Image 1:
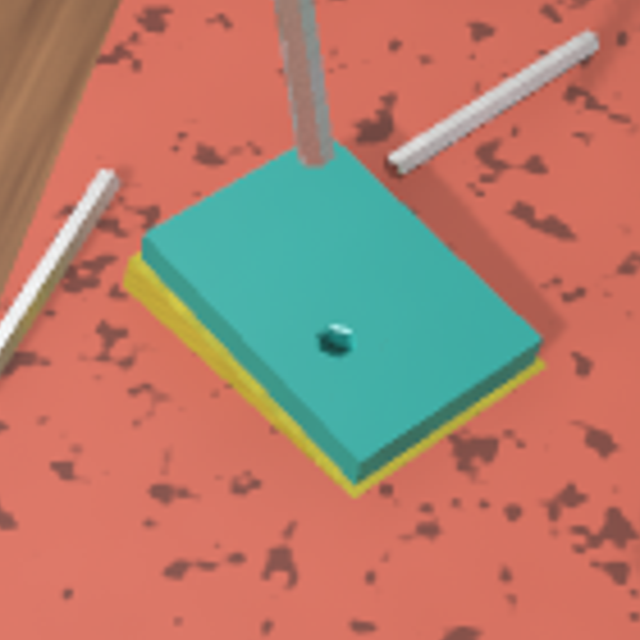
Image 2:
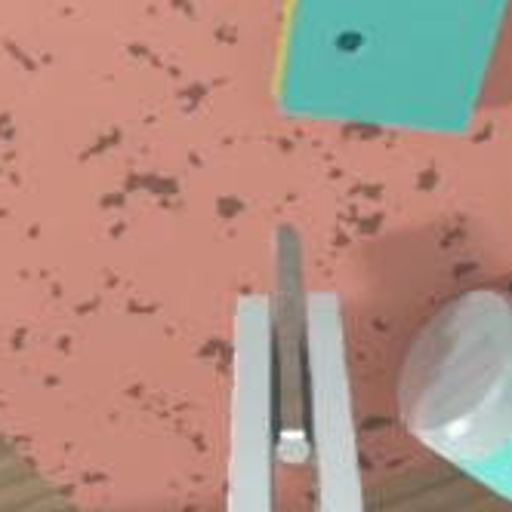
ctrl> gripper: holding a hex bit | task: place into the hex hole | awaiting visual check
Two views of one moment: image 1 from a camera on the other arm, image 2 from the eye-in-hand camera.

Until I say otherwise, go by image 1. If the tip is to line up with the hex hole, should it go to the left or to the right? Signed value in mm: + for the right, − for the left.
7.8

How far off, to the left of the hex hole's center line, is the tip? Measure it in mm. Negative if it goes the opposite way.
7.8

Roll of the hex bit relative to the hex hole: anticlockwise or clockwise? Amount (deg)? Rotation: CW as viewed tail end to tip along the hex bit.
Hard to tell from this view: somewhere between 0° and 33° anticlockwise. A closer look or another angle would help.

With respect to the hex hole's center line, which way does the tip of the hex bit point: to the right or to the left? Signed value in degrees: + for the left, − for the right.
-14

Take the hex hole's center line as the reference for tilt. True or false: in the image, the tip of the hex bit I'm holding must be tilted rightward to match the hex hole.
False

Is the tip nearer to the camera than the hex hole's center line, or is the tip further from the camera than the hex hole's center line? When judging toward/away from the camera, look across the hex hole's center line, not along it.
Nearer

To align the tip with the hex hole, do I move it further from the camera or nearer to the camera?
Further

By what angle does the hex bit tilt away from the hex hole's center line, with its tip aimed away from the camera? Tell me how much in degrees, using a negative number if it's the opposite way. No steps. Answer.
-12

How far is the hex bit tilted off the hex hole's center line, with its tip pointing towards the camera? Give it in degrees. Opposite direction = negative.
12
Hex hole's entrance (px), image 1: [335, 341]
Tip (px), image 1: [316, 158]
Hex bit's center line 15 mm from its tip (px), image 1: [304, 72]
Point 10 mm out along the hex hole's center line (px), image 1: [341, 308]
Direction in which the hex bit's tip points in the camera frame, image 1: [0.12, 0.71, 0.70]
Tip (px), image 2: [285, 235]
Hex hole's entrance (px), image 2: [350, 43]
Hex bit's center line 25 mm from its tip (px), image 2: [287, 306]
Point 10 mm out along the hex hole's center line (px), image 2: [352, 70]
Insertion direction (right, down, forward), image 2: [0.04, -0.61, 0.79]
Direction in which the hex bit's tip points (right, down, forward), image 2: [0.01, -0.33, 0.94]
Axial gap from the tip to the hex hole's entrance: 60.6 mm
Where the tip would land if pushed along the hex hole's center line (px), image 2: [289, 43]
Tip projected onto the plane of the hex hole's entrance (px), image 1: [284, 385]
